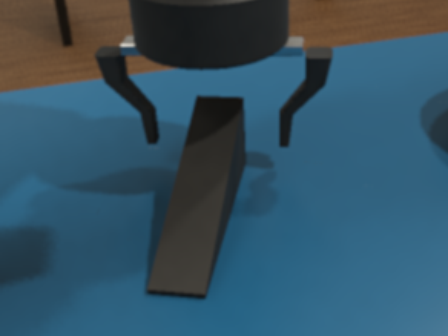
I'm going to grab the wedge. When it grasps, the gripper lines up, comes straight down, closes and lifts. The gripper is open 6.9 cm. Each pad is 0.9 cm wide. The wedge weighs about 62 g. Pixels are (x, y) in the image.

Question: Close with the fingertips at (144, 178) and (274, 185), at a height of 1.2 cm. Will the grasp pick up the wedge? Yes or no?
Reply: Yes
